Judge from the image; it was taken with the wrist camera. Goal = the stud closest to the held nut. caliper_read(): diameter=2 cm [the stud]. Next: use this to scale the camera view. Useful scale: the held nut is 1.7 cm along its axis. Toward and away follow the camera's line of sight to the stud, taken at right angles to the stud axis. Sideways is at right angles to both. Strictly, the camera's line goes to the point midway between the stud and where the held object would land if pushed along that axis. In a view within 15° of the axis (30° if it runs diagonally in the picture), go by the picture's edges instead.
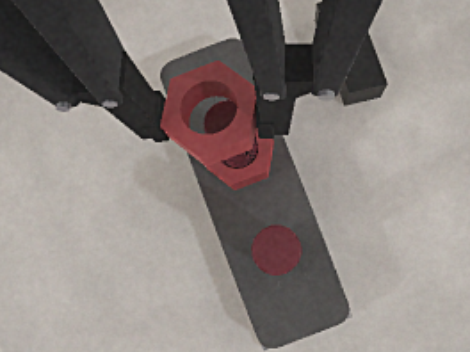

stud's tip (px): (226, 121)
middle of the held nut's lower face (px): (215, 120)
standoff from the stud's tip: 8 mm
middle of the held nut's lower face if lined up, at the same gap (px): (224, 115)
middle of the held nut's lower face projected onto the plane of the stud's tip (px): (218, 127)
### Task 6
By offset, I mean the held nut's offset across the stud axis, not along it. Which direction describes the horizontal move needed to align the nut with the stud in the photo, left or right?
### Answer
Right
